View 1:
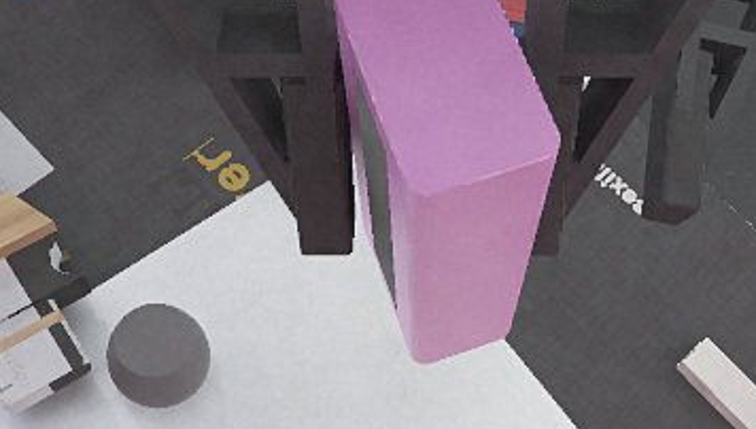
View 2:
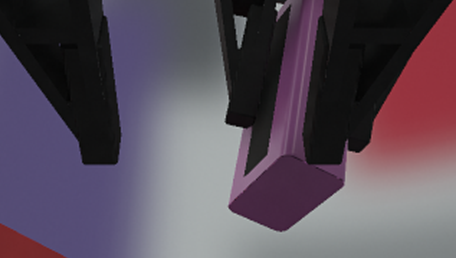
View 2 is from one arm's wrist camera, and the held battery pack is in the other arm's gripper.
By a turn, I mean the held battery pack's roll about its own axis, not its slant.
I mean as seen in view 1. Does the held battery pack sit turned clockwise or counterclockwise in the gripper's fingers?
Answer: counterclockwise
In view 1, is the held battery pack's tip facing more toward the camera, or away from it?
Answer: away
